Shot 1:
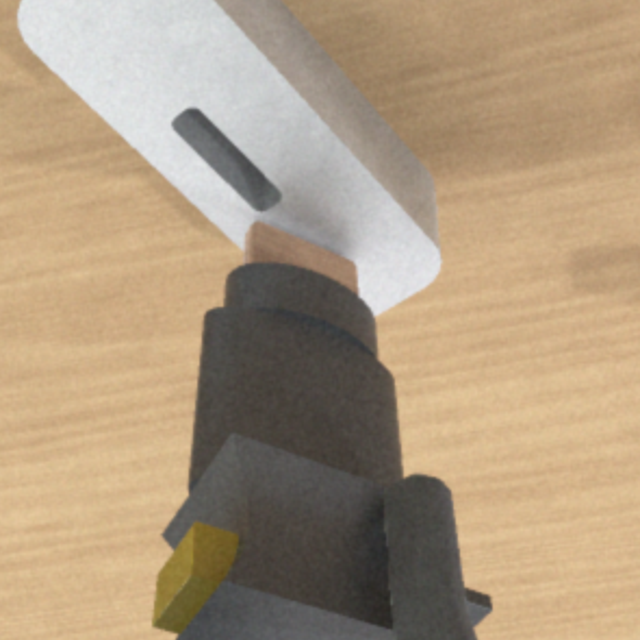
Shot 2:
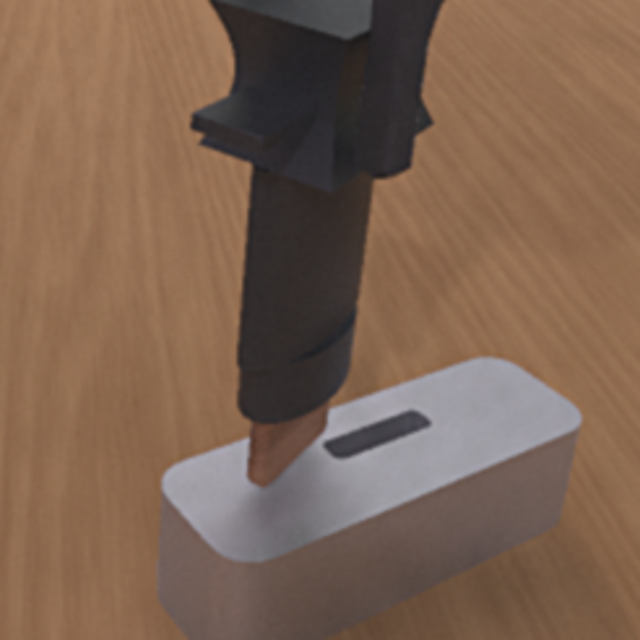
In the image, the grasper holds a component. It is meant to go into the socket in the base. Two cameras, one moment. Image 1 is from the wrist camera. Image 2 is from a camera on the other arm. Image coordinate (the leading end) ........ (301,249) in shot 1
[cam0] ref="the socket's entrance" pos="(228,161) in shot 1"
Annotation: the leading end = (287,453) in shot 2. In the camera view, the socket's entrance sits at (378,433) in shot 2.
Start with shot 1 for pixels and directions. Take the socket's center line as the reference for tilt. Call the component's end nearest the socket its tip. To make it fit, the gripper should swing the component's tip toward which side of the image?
Right
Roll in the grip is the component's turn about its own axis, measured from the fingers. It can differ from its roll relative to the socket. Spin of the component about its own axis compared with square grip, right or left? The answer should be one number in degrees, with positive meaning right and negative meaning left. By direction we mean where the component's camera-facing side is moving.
-26
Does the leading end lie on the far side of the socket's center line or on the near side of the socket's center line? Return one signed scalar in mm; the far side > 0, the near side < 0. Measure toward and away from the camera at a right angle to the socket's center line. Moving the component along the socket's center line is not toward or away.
12
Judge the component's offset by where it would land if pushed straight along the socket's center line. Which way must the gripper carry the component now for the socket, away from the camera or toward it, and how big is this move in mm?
Toward the camera, 12 mm.
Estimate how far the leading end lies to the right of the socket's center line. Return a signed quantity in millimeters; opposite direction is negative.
12
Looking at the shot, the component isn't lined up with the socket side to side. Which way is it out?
Right
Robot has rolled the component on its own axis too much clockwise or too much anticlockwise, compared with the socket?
anticlockwise
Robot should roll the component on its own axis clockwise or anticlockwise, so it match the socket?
clockwise
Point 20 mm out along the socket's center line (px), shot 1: (214,244)
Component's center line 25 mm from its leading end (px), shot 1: (302,359)
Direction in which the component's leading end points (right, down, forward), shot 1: [-0.04, -0.68, 0.73]
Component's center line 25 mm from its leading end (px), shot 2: (302,314)
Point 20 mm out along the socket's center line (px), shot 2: (392,325)
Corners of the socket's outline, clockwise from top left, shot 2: (318,443), (415,407), (436,424), (338,462)
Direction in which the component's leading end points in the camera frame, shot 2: [-0.10, 0.89, 0.44]
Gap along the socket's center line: 2 mm
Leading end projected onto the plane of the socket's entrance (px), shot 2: (286,465)
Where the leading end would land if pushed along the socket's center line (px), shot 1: (302,240)
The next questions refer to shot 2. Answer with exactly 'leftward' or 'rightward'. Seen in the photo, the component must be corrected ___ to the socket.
rightward
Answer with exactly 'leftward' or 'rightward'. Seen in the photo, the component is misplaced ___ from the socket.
leftward
